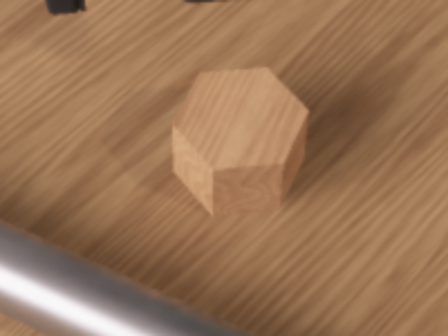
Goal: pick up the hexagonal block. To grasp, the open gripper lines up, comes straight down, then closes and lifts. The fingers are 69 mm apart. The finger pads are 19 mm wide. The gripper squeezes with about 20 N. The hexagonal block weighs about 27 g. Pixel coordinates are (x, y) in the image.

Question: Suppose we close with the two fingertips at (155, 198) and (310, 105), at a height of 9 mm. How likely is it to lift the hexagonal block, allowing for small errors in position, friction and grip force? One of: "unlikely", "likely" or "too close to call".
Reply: likely
